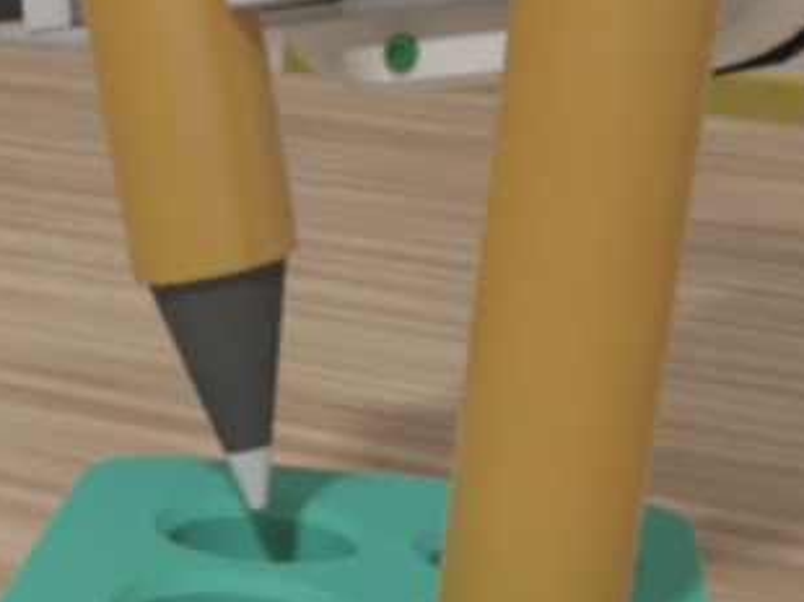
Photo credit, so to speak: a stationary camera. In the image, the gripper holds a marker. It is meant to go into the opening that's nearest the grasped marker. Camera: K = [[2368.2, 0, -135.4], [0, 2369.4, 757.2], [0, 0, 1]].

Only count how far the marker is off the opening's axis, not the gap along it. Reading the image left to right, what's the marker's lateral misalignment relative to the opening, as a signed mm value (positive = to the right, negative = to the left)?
-0.7 mm
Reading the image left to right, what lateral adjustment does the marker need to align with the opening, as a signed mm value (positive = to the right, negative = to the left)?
+0.7 mm
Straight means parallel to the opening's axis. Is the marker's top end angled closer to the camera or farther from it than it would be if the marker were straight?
It's angled farther from the camera.
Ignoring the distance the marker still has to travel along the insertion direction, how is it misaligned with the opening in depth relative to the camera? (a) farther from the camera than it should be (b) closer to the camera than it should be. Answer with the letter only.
b
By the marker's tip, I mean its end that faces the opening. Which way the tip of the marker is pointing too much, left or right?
It points too much to the right.
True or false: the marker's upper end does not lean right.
true
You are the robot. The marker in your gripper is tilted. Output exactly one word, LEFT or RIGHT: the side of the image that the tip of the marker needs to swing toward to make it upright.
LEFT
